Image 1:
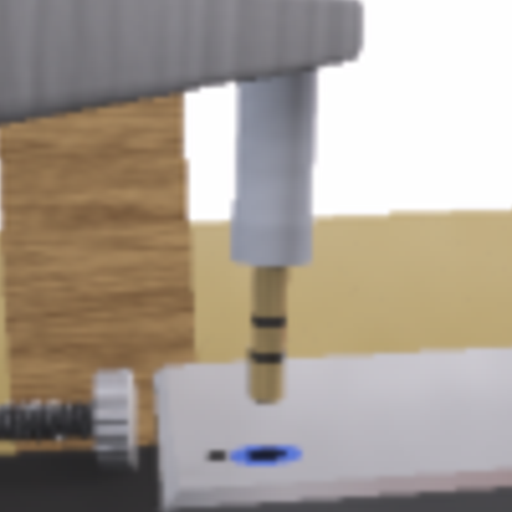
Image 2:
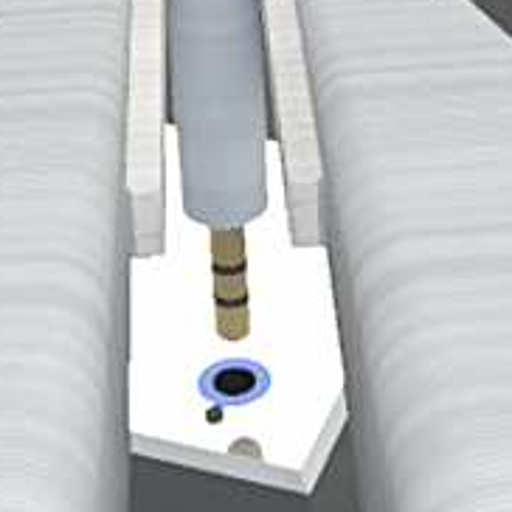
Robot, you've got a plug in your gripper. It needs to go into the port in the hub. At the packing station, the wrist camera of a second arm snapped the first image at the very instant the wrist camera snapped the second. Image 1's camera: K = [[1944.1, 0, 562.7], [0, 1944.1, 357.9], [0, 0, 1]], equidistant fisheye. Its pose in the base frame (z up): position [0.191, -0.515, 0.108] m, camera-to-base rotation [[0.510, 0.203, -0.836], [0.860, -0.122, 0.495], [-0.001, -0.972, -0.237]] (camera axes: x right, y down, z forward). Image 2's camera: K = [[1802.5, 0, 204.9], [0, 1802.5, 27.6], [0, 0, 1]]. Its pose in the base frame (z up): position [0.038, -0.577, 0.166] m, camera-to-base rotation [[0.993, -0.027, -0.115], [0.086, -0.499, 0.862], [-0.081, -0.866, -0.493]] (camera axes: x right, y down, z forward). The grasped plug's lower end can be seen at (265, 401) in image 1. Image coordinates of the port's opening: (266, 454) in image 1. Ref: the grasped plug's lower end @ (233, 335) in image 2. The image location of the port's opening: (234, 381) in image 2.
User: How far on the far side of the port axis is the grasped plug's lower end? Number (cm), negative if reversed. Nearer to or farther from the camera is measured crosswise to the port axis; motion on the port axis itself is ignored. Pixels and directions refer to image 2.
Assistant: 0.00
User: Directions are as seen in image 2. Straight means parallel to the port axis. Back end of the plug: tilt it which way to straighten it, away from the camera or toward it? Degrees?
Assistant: Toward the camera, 4°
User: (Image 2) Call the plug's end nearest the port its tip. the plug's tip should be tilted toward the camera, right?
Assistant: no
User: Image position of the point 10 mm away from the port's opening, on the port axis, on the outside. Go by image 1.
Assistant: (262, 355)
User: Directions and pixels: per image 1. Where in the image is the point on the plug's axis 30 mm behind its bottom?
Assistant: (278, 92)
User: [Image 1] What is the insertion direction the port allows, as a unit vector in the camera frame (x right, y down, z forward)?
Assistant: [0.00, 0.97, 0.24]
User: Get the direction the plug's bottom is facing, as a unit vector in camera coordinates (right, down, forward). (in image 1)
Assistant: [-0.07, 0.97, 0.22]
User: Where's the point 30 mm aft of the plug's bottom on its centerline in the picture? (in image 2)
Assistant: (215, 43)
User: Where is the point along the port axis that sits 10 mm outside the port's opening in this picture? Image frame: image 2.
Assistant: (226, 296)
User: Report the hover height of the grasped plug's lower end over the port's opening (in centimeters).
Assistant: 0.55 cm
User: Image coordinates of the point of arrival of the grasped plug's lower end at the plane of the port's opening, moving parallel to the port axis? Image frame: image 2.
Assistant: (237, 381)
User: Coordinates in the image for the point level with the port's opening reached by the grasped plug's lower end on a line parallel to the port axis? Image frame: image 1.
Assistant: (268, 455)
